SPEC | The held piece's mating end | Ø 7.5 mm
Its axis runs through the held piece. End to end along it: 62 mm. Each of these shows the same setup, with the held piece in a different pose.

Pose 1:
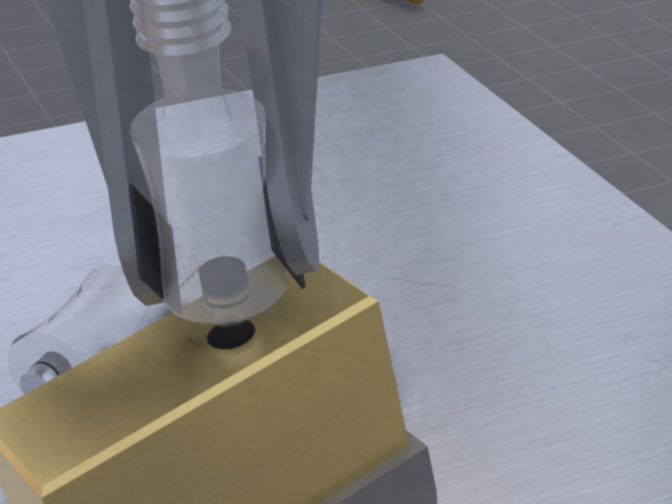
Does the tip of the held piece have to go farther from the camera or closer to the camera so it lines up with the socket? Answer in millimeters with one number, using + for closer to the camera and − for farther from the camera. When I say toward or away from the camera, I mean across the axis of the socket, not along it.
2.1
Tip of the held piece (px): [229, 313]
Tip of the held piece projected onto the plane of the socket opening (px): [232, 325]

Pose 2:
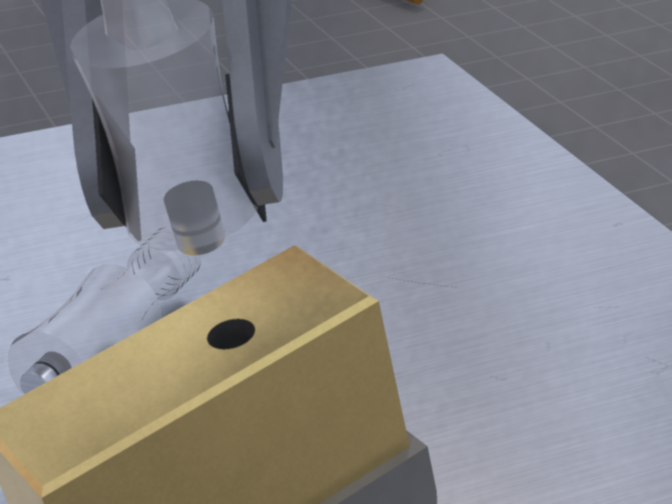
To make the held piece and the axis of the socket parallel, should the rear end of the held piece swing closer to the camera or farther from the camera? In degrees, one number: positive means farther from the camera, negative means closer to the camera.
0
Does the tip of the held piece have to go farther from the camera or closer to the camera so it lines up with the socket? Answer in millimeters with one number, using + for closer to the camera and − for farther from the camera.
-6.1
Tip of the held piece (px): [201, 241]
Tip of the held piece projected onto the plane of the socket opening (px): [234, 356]

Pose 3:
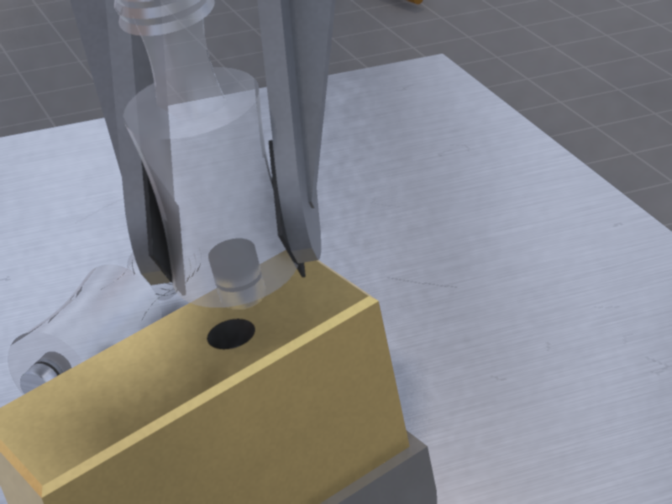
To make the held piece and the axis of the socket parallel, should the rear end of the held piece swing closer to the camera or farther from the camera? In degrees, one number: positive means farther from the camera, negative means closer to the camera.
0
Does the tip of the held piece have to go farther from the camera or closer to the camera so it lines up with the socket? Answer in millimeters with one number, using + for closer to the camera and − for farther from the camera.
-1.1
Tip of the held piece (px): [243, 296]
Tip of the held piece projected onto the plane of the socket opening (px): [253, 331]
